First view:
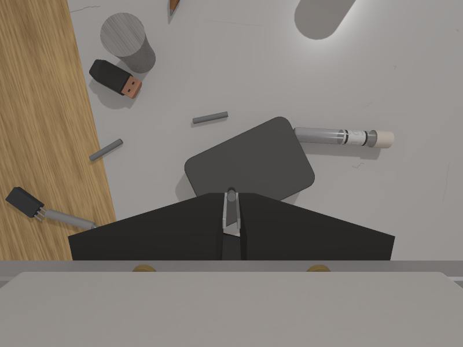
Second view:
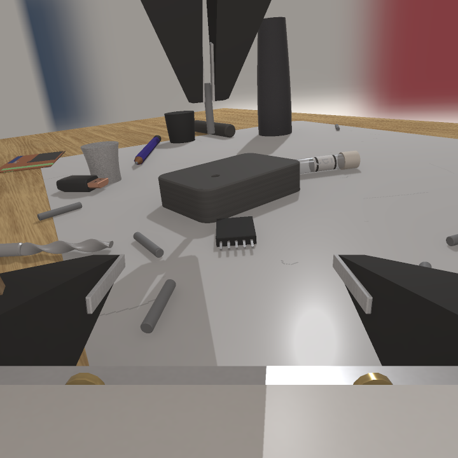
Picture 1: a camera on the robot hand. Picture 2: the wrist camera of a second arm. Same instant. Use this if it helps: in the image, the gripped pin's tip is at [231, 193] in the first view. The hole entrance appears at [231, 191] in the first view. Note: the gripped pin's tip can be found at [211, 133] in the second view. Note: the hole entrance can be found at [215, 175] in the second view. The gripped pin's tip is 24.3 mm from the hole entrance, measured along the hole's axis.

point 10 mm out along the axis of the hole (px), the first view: [231, 192]
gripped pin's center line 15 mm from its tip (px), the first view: [231, 195]
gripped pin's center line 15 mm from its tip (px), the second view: [208, 105]
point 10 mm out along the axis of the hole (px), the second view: [213, 158]
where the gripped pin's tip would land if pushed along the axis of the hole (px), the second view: [215, 175]
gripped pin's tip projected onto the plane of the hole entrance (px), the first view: [231, 191]

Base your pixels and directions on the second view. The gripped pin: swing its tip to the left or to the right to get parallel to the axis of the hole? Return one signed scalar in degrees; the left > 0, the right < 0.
0
